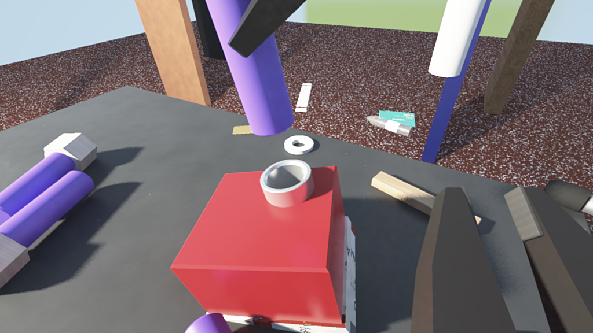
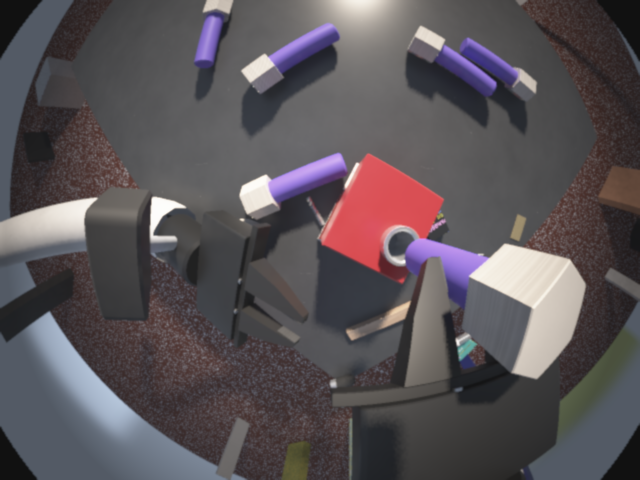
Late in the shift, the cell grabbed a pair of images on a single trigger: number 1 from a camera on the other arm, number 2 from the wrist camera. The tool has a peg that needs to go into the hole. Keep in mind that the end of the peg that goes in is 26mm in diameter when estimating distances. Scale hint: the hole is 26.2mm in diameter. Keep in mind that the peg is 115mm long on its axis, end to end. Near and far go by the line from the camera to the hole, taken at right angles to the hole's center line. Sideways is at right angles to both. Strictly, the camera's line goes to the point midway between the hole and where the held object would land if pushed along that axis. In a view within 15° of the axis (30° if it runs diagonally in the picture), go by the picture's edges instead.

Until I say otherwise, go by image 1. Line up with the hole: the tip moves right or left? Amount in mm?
1.7 mm left
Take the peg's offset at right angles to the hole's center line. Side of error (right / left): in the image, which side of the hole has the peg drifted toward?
Right
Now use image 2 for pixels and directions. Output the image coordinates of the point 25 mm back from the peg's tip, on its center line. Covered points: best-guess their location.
(436, 264)
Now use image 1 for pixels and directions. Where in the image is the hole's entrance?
(285, 174)
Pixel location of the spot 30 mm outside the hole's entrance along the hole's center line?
(273, 135)
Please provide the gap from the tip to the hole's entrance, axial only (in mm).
35.3
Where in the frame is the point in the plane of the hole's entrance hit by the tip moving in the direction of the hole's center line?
(287, 173)
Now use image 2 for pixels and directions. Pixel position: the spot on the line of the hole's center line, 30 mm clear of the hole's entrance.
(416, 252)
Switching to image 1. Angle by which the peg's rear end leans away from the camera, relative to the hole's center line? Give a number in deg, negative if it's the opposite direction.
0
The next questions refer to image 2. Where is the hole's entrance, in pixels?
(402, 246)
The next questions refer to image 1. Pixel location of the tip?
(273, 126)
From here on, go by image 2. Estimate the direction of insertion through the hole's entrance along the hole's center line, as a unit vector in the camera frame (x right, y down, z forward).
[0.00, -0.14, 0.99]
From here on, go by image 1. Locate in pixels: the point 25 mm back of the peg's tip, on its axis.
(261, 86)
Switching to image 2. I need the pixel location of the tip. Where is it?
(420, 256)
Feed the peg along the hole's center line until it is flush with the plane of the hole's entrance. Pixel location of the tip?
(403, 248)
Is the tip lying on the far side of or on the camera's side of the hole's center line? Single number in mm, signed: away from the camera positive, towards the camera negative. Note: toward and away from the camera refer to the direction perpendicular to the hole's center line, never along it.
1.1
